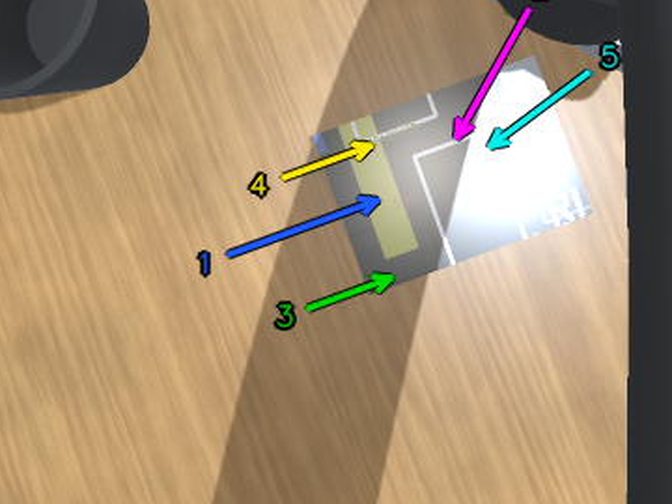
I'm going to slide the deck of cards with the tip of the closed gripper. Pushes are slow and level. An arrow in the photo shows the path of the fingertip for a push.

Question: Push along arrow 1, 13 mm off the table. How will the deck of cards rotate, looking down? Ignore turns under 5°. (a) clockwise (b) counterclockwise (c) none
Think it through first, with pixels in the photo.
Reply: The push goes from [229, 254] to [376, 200].
In the photo, it goes mostly right.
The center of mass is at [451, 174].
The push's line passes through the center of mass.
Pushing right, through the center of mass, slides it with almost no turn.
Answer: c
